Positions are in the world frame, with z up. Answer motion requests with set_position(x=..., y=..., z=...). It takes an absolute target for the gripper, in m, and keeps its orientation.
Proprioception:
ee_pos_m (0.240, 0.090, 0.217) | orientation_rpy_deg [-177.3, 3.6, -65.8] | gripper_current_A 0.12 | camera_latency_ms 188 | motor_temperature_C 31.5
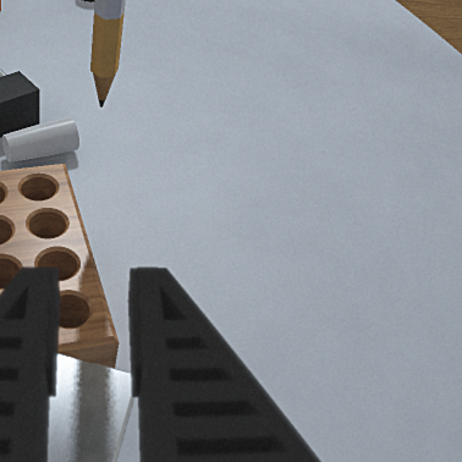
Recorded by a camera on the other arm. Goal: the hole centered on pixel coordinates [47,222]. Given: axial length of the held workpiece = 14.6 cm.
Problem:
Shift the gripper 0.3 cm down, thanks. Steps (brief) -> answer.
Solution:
Now at (0.240, 0.090, 0.217)
Move by (0.000, 0.000, -0.003)
x: 0.240 + 0.000 = 0.240
y: 0.090 + 0.000 = 0.090
z: 0.217 - 0.003 = 0.214
=> set_position(x=0.240, y=0.090, z=0.214)
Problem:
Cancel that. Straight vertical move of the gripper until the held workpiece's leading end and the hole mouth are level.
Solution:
set_position(x=0.240, y=0.090, z=0.177)
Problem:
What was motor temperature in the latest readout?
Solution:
31.5 C
